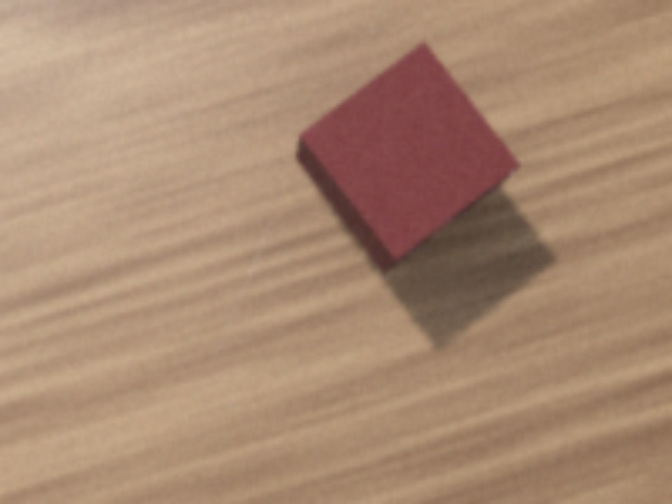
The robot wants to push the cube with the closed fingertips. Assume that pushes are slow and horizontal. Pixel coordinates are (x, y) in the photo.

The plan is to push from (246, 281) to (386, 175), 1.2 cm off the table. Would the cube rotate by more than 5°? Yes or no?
No
